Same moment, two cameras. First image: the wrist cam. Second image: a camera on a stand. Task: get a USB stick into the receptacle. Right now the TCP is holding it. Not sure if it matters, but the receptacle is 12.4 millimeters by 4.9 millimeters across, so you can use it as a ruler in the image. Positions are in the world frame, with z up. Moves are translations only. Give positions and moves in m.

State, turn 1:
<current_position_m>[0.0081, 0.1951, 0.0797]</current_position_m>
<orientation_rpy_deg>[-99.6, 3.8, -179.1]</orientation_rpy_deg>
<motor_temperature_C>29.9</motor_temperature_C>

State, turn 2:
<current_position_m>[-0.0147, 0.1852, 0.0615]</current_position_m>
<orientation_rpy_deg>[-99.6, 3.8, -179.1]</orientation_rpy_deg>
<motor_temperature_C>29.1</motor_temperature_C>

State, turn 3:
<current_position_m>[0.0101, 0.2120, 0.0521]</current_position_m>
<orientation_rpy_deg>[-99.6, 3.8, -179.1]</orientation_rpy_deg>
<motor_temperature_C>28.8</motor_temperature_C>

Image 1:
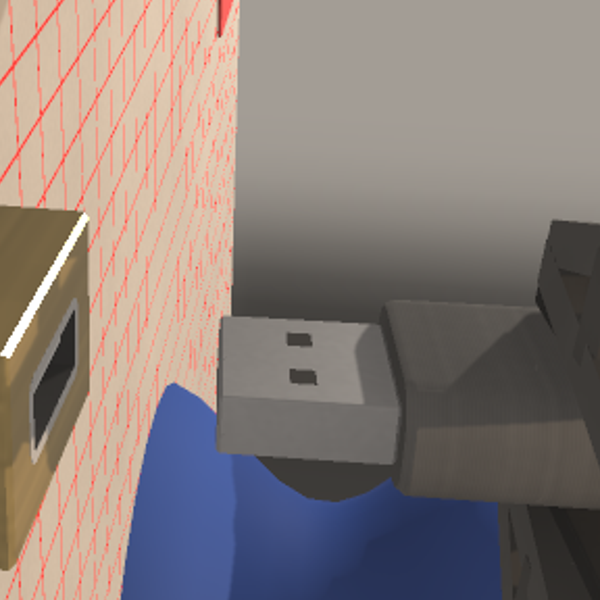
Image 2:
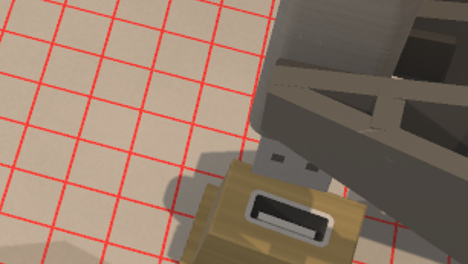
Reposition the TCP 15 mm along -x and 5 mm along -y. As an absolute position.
[-0.0049, 0.2070, 0.0521]
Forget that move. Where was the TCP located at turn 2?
[-0.0147, 0.1852, 0.0615]
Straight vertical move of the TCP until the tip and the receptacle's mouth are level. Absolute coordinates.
[0.0101, 0.2120, 0.0410]
